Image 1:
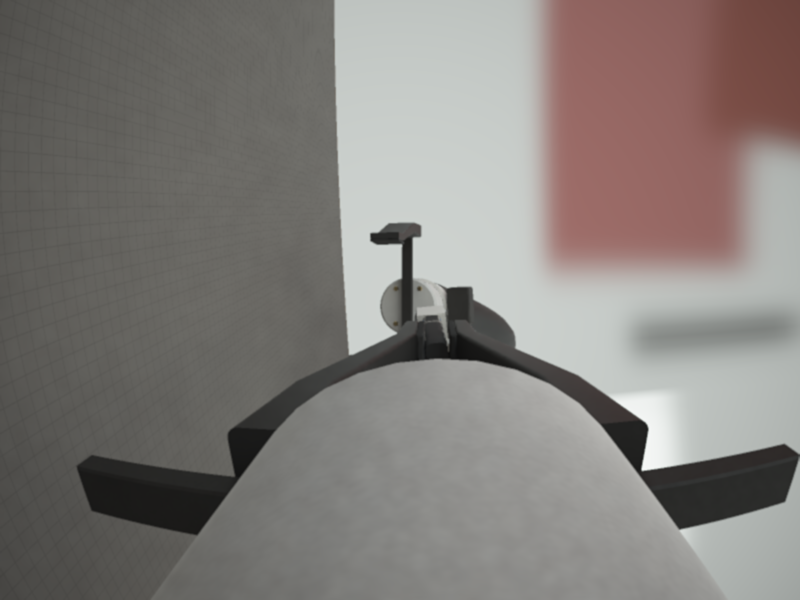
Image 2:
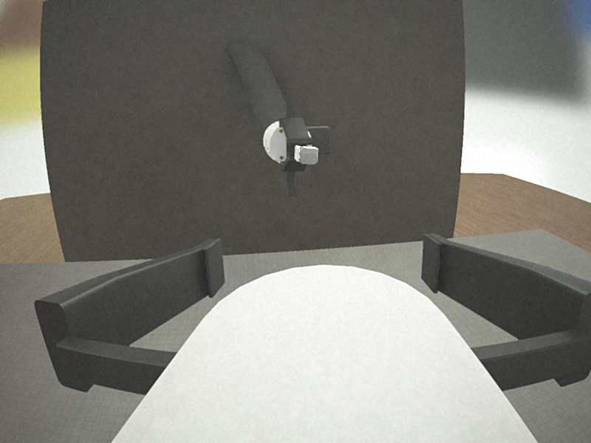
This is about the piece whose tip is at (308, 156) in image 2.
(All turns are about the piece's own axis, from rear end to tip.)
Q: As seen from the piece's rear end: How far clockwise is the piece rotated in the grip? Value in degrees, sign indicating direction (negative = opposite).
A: -4

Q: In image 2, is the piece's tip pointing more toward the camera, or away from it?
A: Toward

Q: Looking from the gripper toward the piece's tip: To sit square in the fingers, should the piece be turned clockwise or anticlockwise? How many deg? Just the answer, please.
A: 4 degrees clockwise

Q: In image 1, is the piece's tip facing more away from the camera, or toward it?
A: Away

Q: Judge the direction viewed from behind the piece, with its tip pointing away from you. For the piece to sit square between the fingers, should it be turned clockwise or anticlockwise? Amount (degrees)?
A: 4 degrees clockwise
